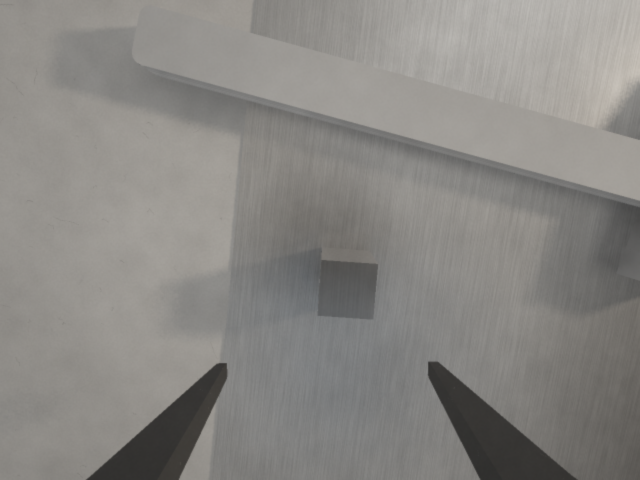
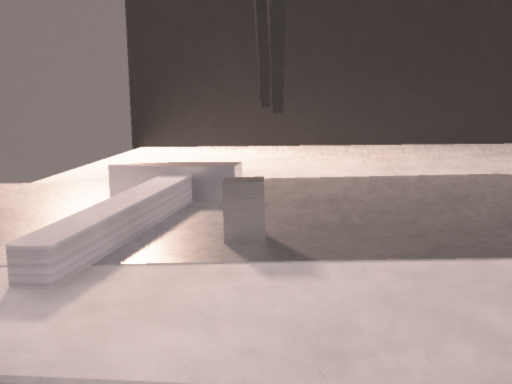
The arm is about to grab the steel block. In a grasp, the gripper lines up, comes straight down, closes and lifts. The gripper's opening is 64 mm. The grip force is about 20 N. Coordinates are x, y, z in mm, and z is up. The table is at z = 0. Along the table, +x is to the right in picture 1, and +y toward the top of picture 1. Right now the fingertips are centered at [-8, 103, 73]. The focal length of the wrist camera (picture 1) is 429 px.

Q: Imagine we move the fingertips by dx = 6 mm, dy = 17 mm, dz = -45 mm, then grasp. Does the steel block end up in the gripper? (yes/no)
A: yes

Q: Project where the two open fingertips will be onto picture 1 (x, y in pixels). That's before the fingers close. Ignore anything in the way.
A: [264, 284] and [418, 283]

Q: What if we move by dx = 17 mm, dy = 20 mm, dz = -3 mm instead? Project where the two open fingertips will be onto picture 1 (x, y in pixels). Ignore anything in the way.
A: [279, 306] and [479, 304]

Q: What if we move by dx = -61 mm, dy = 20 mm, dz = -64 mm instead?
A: [125, 267] and [263, 266]

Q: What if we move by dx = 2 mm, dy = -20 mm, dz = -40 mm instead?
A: [254, 374] and [407, 373]

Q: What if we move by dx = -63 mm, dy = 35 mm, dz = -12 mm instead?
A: [47, 256] and [235, 254]
